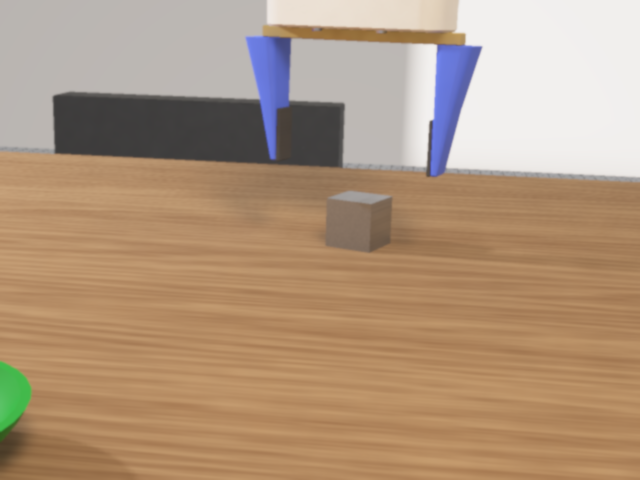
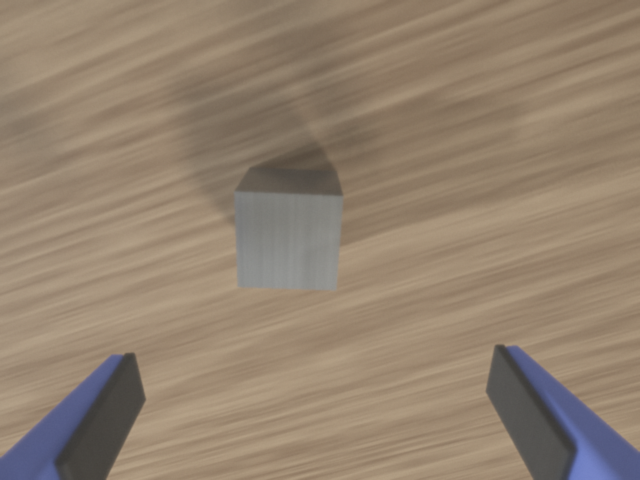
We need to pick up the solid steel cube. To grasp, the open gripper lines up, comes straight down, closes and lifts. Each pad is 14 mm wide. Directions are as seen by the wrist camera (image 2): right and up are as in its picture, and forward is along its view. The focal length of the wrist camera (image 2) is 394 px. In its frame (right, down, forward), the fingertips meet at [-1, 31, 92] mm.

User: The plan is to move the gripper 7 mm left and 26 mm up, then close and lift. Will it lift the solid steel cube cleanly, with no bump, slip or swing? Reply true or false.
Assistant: false

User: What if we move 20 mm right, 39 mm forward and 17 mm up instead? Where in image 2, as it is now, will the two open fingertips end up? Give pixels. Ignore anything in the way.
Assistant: [254, 284] and [497, 280]

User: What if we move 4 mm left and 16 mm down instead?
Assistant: [124, 442] and [472, 434]

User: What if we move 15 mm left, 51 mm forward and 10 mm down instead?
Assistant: [162, 355] and [386, 350]
